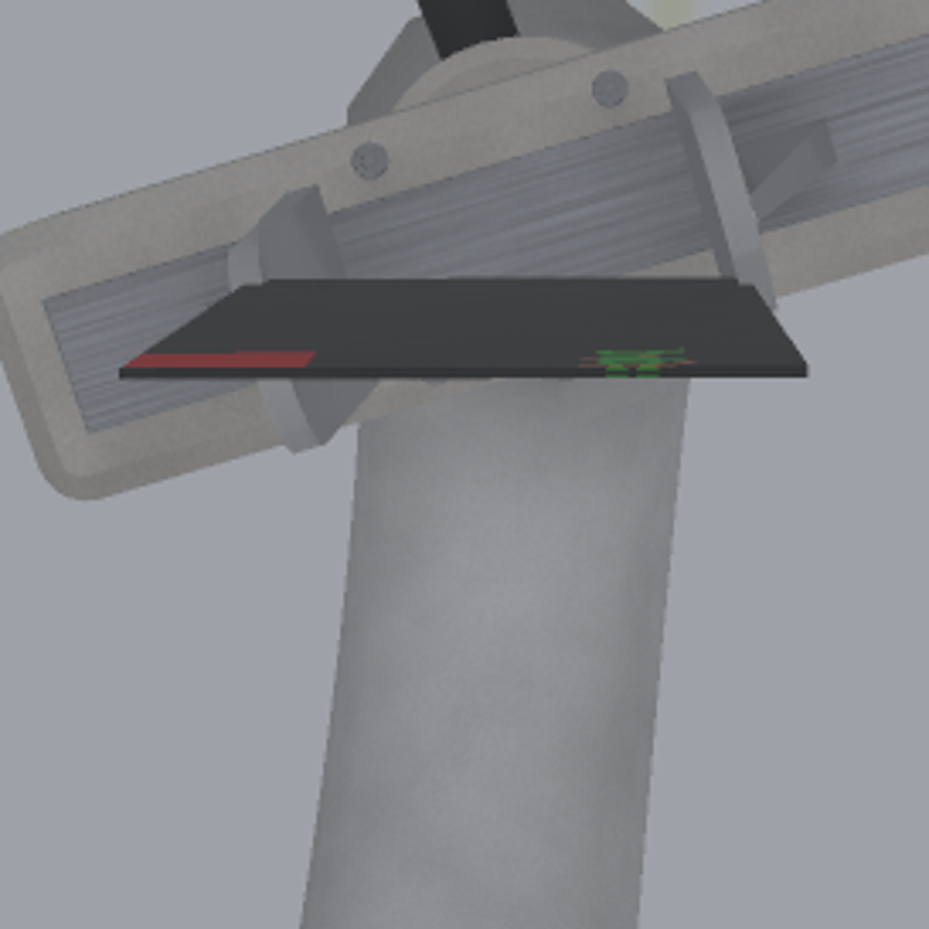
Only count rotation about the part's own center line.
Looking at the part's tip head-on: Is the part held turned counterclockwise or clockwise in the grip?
Clockwise
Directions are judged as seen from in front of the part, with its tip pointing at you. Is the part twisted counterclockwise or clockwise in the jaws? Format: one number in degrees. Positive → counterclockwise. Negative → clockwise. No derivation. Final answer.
-16.3
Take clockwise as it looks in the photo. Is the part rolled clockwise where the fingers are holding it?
Yes
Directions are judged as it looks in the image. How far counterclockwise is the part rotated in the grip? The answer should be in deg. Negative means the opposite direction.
-16.3
